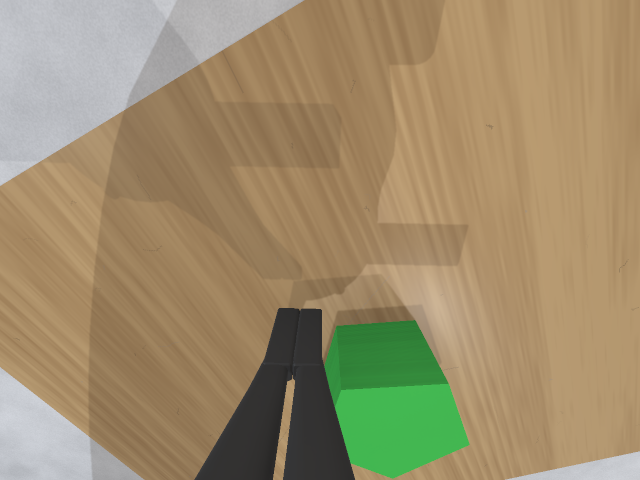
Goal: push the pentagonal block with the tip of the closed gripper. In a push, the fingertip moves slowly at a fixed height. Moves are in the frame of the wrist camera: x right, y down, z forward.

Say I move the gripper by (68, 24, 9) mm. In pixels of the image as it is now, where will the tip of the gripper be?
(450, 362)

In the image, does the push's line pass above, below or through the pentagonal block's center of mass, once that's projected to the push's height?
Above it

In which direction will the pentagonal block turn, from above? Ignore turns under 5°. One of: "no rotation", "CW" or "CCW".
CW

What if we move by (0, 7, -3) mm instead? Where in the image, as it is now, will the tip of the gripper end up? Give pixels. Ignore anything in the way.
(299, 333)

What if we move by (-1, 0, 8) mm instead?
(299, 309)

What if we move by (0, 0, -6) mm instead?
(298, 319)

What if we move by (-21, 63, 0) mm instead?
(251, 464)

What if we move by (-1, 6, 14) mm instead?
(300, 318)

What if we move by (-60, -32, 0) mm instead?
(158, 238)
